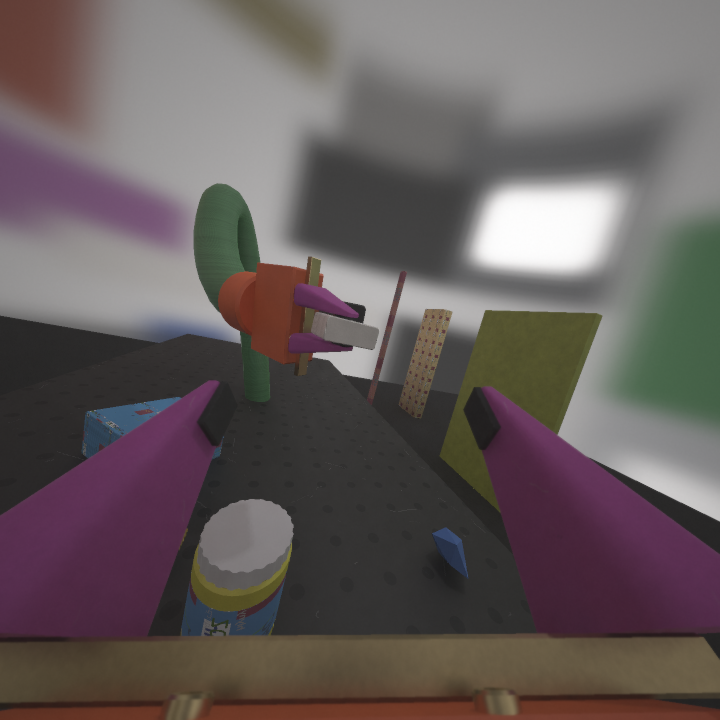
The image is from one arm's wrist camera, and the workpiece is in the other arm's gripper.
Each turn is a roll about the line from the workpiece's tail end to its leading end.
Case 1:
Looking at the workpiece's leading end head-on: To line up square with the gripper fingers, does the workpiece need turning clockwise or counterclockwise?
counterclockwise
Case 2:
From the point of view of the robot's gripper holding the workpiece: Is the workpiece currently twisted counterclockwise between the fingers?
yes
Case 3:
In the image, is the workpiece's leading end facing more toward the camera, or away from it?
toward
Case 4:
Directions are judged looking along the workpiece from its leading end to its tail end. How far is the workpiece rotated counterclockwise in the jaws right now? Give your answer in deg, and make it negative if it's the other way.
-6
